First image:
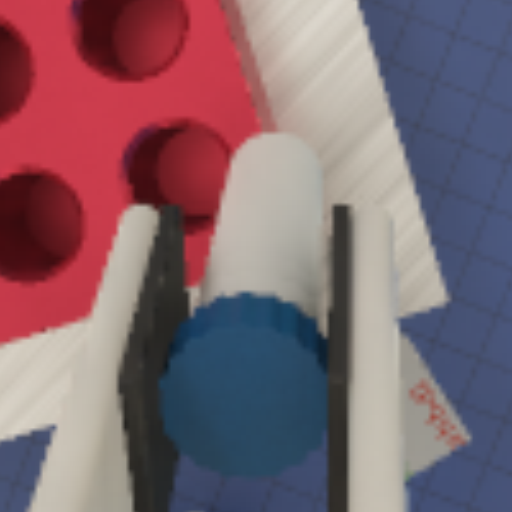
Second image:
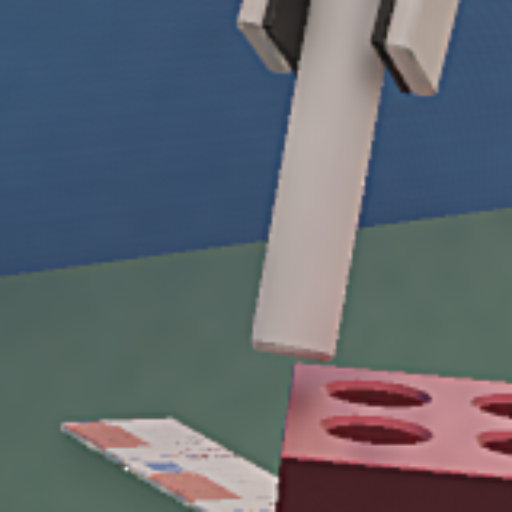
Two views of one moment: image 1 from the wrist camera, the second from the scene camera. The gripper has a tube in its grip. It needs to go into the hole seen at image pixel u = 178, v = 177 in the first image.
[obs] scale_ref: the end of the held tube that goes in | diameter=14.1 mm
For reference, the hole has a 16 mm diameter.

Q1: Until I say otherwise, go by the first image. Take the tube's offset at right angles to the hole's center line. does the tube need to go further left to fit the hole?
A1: yes
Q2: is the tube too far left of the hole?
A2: no
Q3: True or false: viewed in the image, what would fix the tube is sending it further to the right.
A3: False
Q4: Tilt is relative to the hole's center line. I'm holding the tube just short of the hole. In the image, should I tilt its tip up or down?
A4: Down
